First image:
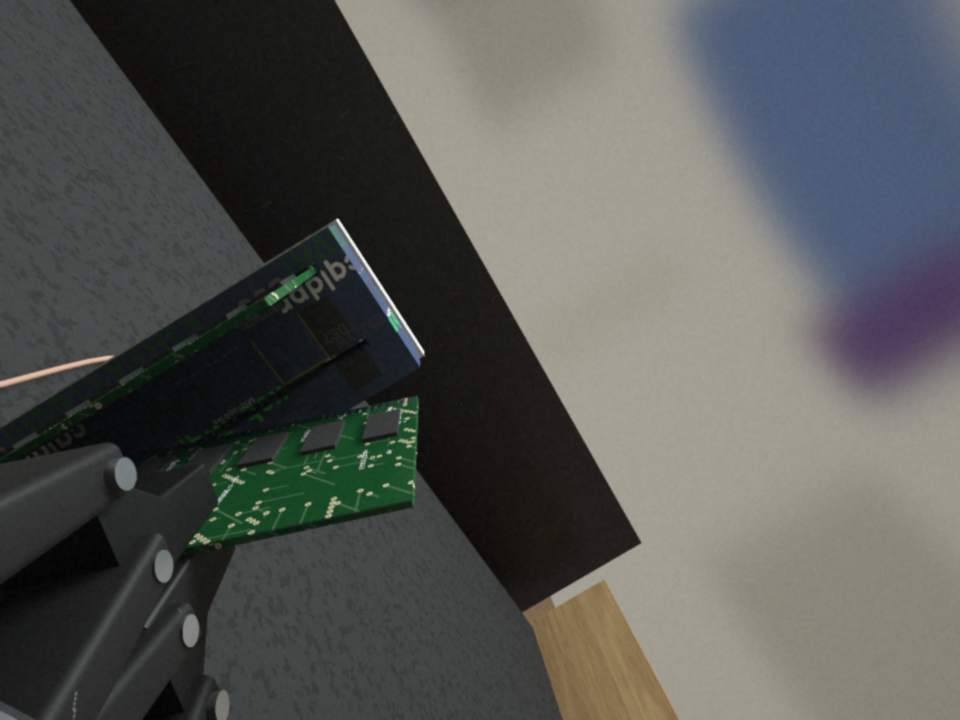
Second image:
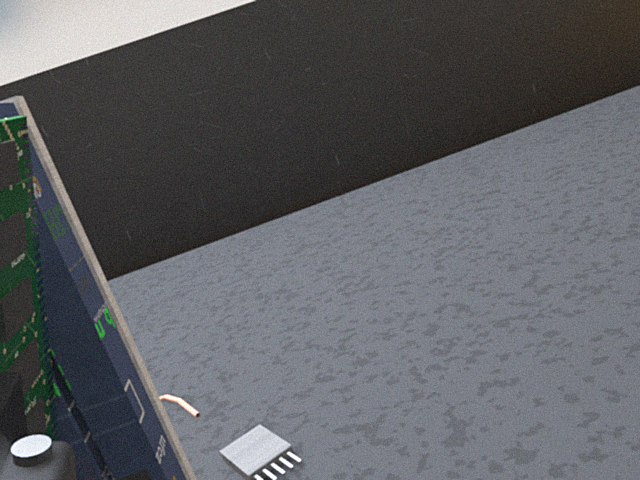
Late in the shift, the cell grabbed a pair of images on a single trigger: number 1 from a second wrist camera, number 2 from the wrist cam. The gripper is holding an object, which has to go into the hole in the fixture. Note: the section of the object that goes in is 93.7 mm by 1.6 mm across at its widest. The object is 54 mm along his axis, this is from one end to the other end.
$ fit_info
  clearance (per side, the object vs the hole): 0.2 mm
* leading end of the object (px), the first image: (244, 434)
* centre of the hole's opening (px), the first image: (216, 433)
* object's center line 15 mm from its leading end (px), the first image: (223, 459)
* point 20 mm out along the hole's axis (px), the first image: (186, 468)
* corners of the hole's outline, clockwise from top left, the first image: (73, 516), (357, 344), (361, 350), (78, 521)
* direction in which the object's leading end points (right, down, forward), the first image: [-0.10, -0.27, 0.96]
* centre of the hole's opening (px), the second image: (44, 352)
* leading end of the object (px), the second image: (44, 324)
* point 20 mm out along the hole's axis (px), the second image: (12, 392)
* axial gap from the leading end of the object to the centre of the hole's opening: 1.7 mm
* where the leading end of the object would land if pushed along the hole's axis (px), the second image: (46, 321)
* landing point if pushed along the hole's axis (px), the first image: (246, 431)
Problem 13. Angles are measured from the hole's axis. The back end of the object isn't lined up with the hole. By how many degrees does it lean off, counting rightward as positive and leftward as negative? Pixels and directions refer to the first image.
-2.0°
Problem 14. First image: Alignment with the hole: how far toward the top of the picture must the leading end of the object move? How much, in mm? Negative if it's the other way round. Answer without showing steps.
-0.2
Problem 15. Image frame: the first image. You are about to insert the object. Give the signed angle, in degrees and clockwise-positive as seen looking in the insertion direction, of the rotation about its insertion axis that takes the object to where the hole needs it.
-19.8°
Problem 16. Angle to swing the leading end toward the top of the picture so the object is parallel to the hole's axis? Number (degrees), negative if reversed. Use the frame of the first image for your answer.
0.4
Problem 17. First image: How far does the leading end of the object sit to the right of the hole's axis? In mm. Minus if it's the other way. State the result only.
7.7
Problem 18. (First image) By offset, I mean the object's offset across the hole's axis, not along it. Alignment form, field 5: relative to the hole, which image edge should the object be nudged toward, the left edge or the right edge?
Left edge
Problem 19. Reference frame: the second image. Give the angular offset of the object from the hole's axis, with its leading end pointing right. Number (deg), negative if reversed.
0.8
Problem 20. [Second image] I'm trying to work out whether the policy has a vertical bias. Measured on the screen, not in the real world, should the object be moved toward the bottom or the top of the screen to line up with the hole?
Bottom
